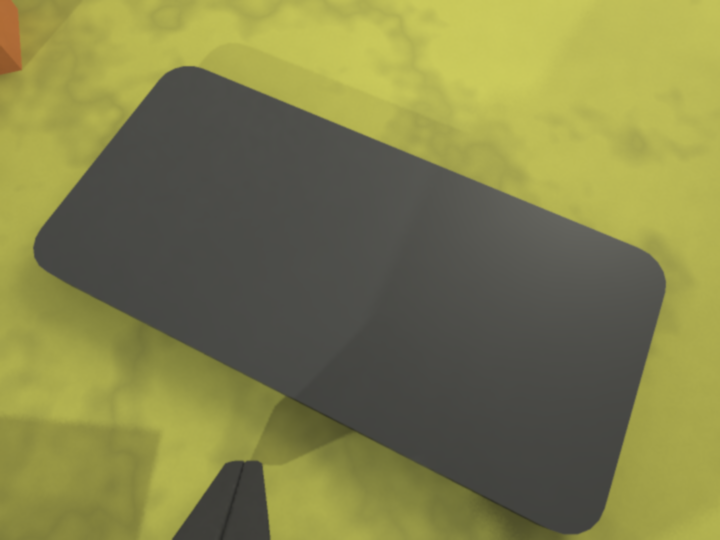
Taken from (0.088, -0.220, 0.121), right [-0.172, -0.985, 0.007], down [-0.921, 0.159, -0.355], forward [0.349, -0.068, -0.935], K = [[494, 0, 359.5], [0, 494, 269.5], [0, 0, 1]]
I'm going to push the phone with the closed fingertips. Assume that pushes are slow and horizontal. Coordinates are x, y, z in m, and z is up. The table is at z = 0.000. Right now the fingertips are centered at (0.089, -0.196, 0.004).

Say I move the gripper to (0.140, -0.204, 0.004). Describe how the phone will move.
It slides, and turns clockwise by about 20° (seen from above).
